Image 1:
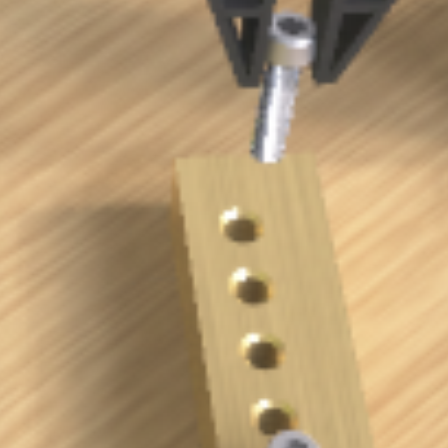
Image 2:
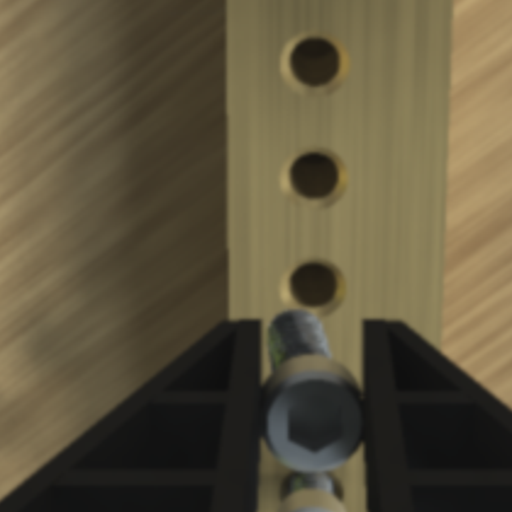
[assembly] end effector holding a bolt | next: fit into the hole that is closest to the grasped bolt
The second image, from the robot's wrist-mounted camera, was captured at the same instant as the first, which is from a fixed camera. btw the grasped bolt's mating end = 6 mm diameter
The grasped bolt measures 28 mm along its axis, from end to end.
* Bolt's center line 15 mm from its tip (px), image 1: (279, 85)
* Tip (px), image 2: (294, 334)
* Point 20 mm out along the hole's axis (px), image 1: (262, 218)

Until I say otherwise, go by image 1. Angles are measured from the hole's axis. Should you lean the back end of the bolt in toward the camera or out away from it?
toward

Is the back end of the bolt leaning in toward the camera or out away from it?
away

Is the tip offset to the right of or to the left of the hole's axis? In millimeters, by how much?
1.2 mm left

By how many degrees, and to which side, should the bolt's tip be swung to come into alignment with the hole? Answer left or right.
2 degrees, right

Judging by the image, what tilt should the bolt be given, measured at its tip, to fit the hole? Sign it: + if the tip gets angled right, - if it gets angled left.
2°
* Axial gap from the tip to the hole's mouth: 41.2 mm
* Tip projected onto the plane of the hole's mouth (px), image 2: (298, 200)
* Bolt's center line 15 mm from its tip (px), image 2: (304, 379)

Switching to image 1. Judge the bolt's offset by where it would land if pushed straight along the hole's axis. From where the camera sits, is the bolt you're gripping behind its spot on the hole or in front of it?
In front

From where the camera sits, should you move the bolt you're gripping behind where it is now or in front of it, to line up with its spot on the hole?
Behind
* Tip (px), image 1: (266, 153)
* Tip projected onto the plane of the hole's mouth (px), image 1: (243, 300)
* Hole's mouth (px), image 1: (252, 287)
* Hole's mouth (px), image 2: (313, 178)
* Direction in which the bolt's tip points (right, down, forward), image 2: [-0.07, -0.16, 0.98]
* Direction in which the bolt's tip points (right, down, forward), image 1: [-0.04, 0.75, 0.66]
